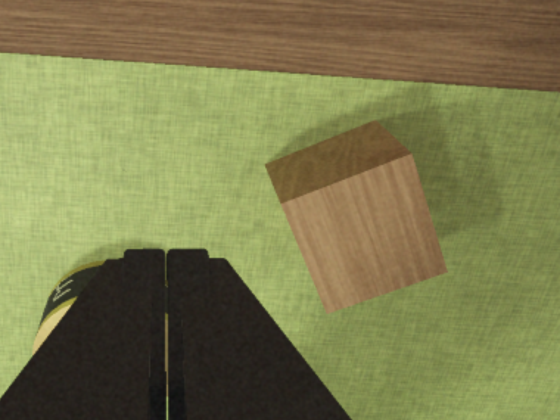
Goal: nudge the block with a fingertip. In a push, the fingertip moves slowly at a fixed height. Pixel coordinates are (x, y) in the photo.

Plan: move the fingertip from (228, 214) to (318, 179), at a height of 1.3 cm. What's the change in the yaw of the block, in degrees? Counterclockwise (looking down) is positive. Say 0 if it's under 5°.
-35
